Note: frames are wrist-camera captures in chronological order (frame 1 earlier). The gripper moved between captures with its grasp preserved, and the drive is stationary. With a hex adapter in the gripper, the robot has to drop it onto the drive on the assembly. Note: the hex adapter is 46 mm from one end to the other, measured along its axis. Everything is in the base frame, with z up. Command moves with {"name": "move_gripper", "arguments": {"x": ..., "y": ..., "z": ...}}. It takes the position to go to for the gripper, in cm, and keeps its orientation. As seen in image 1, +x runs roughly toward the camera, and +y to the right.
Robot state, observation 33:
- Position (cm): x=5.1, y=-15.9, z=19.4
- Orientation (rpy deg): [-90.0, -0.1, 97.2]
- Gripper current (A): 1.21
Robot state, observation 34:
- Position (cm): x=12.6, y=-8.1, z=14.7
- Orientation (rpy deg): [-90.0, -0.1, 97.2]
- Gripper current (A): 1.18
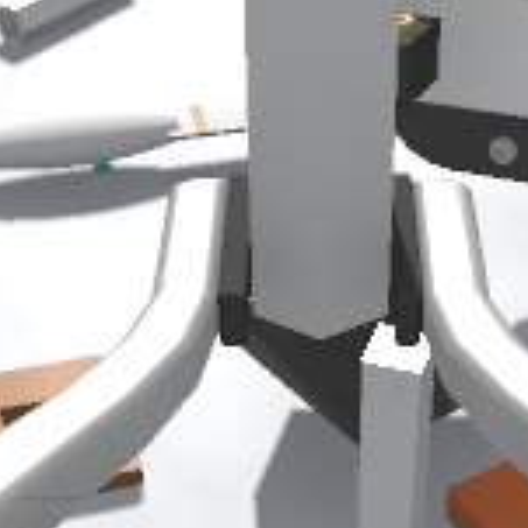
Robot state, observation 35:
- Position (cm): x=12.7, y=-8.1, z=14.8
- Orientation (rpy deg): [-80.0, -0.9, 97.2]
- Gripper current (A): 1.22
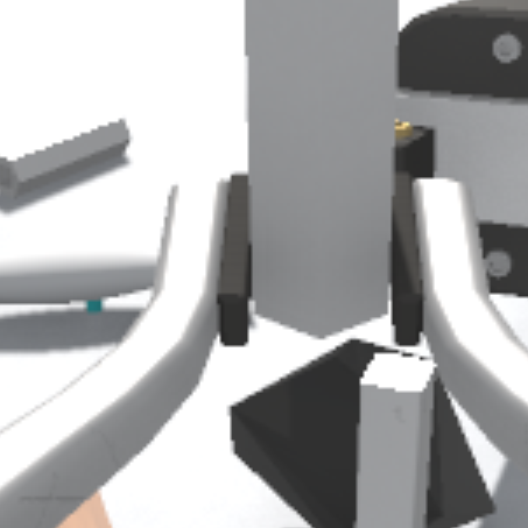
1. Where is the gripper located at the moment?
x=12.7, y=-8.1, z=14.8
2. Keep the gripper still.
{"name": "move_gripper", "arguments": {"x": 12.7, "y": -8.1, "z": 14.8}}
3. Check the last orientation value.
[-80.0, -0.9, 97.2]
